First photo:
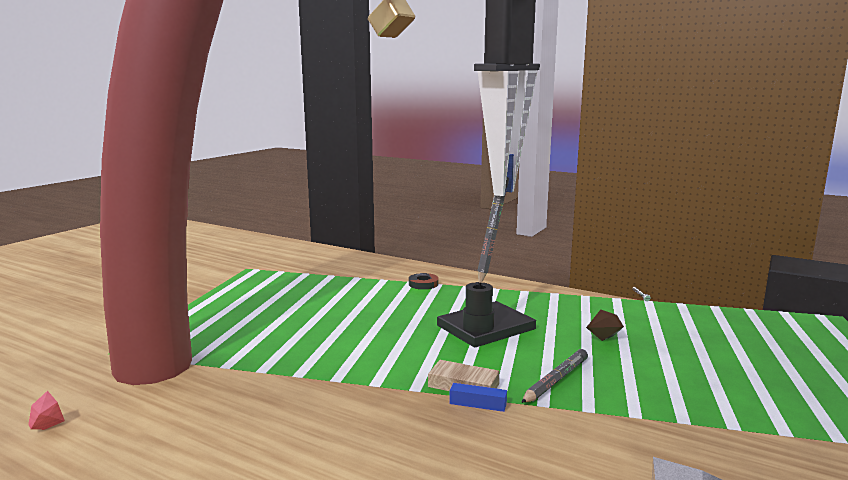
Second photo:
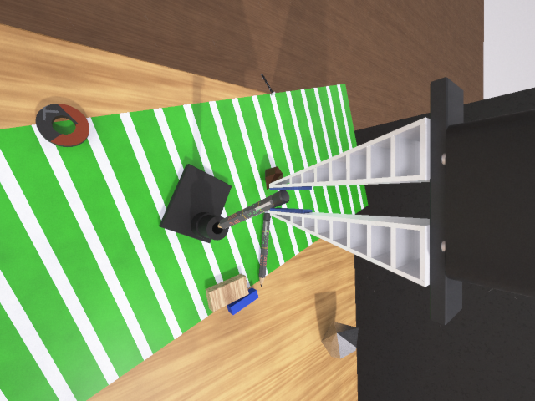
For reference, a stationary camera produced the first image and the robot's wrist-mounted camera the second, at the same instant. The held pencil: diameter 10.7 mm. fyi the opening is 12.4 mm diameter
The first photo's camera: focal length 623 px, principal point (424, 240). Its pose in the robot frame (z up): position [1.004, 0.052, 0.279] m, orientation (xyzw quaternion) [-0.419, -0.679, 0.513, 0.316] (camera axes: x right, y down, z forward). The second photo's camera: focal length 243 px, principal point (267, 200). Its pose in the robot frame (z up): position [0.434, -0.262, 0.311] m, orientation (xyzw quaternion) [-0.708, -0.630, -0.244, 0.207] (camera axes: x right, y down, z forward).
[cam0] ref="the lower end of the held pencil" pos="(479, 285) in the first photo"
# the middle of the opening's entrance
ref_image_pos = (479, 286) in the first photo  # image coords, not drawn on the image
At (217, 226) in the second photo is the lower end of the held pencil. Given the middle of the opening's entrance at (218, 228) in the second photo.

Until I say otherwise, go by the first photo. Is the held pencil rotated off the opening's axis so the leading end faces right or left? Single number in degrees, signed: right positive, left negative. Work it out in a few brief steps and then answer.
Leading end at (479, 285)
50 mm back along its center line: (490, 234)
If it were straight, that would be at (480, 235)
The difference has a component of 10.3 px right
At about 1.06 px/mm, that's 10.3 / 1.06 = 9.7 mm
Its tail end leans asin(9.7 / 50) = 11° that way, so its leading end points left
Answer: -11
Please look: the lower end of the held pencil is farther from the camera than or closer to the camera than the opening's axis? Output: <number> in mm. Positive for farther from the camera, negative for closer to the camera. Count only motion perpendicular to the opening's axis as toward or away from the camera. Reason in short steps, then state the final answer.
The first photo: leading end at (479, 285), opening at (479, 286)
The second photo: leading end at (217, 226), opening at (218, 228)
Let g be the gap along the axis, d the offset away from the first photo's camera, and s the offset to the right in the first photo
s ≈ 0.1 mm
In the first photo it looks 0.9 mm out along the axis: 0.94 g + 0.34 d = 0.9
In the second photo it looks -0.9 mm out along the axis: 0.45 g - 0.62 d + 0.64 s = -0.9
Solving: g = 0.3 mm, d = 1.8 mm
Answer: +1.8
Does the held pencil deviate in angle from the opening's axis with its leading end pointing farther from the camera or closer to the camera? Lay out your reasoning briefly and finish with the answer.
If it were straight, the held pencil would be seen about 70° from end-on
It's seen about 85° from end-on
Its tail end leans 85 - 70 = 15° farther from the camera, so its leading end points closer to the camera
Answer: closer
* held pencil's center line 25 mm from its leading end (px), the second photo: (229, 221)
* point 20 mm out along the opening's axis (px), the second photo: (227, 230)
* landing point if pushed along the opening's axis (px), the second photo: (217, 226)
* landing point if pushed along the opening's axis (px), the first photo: (479, 286)
